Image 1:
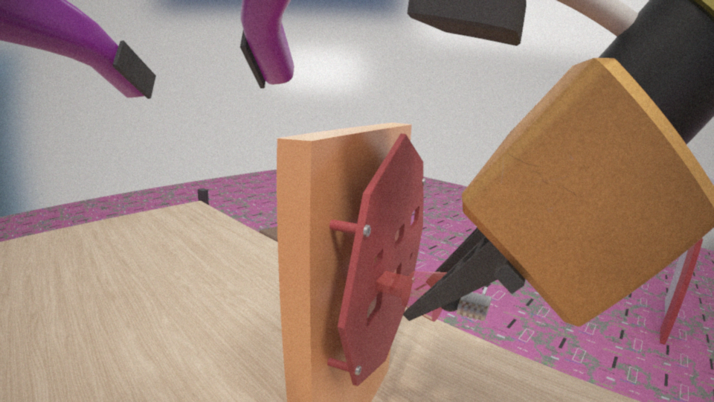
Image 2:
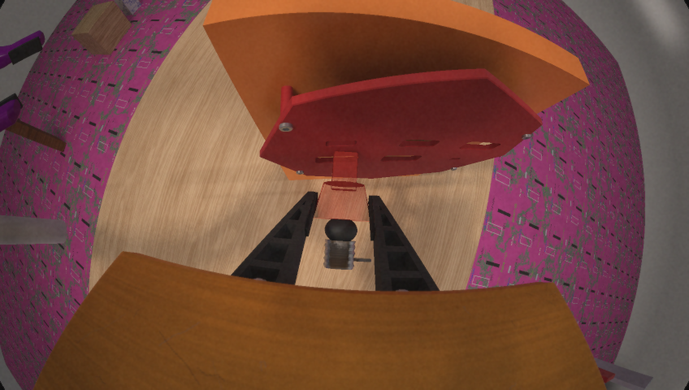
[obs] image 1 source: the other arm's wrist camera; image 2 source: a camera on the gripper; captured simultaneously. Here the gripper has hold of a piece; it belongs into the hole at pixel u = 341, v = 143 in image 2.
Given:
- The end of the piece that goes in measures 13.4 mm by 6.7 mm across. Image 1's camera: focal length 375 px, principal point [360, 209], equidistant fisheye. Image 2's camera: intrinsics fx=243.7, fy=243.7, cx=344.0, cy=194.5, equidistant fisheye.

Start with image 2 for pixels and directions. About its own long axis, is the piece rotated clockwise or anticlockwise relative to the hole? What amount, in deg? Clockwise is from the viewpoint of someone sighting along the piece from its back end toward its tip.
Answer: 7° anticlockwise
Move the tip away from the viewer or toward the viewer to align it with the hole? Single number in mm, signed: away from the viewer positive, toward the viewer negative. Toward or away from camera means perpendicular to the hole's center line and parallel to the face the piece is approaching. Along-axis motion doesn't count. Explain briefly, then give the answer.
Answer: Image 2: tip at [346, 153], hole at [341, 143]
Image 1: tip at [381, 280], hole at [378, 259]
Let g be the gap along the axis, d the offset away from image 2's camera, and s the offset to the right in image 2
s ≈ 2.3 mm
In image 2 it looks 5.7 mm out along the axis: 0.95 g + 0.32 d = 5.7
In image 1 it looks 11.4 mm across the axis (down is positive): 0.84 d - 0.53 s = 11.4
Solving: g = 0.9 mm, d = 15.0 mm
Answer: -15.0
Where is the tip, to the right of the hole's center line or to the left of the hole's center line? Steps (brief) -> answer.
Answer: Tip at [346, 153], hole at [341, 143]
Gap along the axis ≈ 1.0 mm
Pushed straight in, it lands at [345, 151]
Its miss has a component of 4.4 px to the right
Scale that way ≈ 1.91 px/mm
Offset = 4.4 / 1.91 = 2.3 mm
Answer: right
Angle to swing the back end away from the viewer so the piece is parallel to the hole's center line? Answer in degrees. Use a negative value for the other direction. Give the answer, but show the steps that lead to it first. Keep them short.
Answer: If it were straight, the piece would be seen about 74° from end-on
It's seen about 73° from end-on
Its back end leans 74 - 73 = 1° toward the viewer, so its tip points away from the viewer
Answer: 1
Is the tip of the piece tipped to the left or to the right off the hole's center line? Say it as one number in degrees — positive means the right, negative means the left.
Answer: 7
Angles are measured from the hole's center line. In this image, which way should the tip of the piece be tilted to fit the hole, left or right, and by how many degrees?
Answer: Left, 7 degrees
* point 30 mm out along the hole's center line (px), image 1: [432, 270]
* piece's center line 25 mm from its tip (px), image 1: [422, 291]
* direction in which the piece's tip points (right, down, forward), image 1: [-0.88, -0.18, 0.45]
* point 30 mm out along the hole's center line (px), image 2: [344, 203]
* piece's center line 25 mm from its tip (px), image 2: [343, 198]
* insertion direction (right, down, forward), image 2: [-0.06, -0.99, 0.12]
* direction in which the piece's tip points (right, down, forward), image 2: [0.07, -0.99, 0.13]
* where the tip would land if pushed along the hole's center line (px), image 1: [379, 280]
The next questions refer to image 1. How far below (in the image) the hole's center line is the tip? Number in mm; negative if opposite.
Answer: 11.1
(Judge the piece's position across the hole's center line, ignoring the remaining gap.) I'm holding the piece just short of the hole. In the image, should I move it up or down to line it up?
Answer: up
